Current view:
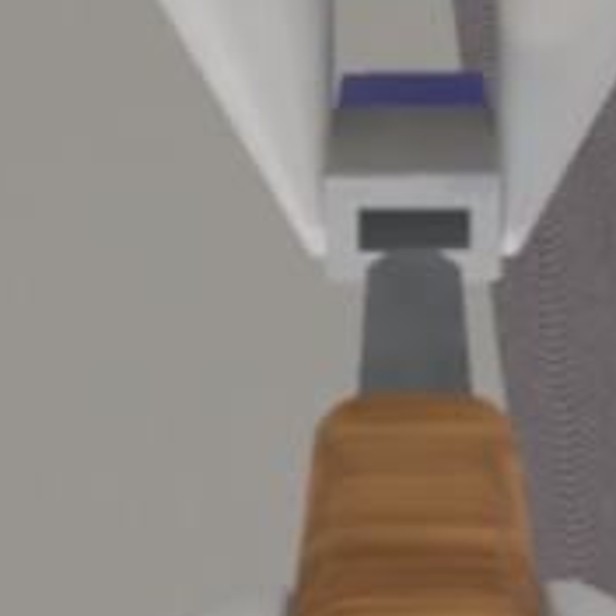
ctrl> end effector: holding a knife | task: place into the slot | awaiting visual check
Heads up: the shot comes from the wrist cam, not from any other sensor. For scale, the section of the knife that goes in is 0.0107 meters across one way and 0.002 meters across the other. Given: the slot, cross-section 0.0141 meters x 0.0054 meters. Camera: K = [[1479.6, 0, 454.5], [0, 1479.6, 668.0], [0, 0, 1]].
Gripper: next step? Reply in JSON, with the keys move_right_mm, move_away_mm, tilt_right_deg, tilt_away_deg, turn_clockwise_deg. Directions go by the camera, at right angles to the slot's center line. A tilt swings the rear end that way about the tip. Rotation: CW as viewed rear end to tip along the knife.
{"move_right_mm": 0.1, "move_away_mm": 0.0, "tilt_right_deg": 0, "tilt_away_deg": 0, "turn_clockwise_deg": 0}
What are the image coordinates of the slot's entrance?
[414, 229]
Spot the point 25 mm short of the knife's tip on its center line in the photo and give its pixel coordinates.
[414, 328]
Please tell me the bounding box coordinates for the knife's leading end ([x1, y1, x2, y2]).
[391, 248, 436, 257]
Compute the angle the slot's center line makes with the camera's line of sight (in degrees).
17
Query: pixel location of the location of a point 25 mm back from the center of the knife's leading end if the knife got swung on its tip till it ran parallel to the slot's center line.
[414, 329]
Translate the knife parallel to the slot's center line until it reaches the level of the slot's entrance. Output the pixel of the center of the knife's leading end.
[413, 229]
